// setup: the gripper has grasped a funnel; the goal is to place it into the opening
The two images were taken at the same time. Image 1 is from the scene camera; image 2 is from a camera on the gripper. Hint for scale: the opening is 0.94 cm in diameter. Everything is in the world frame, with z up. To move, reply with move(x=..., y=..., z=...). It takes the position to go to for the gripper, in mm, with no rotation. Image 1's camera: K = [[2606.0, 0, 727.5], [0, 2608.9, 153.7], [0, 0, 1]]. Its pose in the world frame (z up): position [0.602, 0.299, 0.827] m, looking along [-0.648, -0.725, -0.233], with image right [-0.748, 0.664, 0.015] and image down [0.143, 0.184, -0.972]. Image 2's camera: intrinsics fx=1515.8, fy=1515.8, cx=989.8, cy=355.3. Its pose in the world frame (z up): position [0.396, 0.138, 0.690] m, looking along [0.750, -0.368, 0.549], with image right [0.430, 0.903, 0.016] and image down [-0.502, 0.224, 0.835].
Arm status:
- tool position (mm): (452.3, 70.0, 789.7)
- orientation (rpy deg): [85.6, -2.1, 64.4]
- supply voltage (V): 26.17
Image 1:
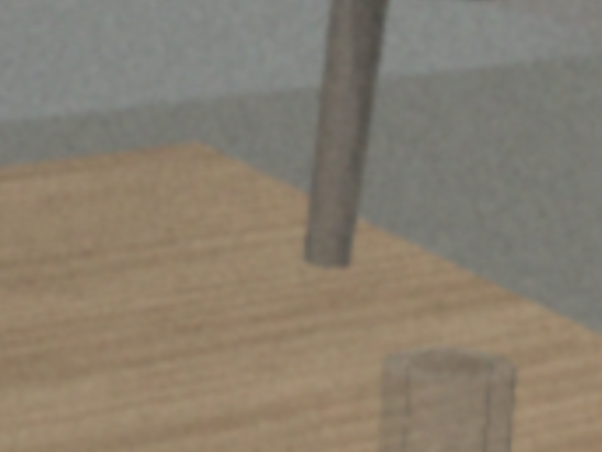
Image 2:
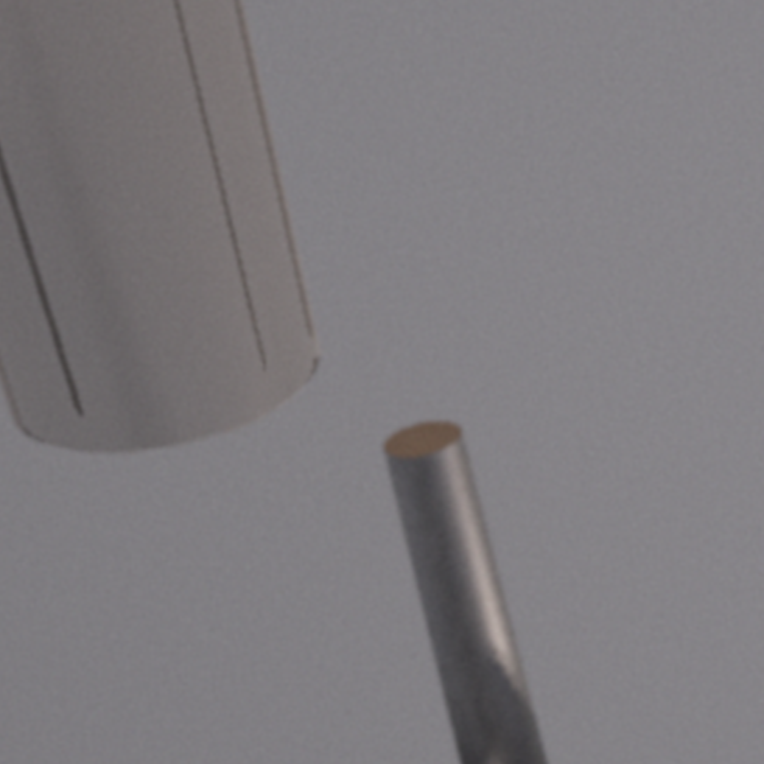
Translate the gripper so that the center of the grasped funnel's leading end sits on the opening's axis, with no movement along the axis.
move(x=435.6, y=71.0, z=788.3)
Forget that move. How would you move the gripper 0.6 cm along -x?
move(x=446.3, y=70.0, z=789.7)
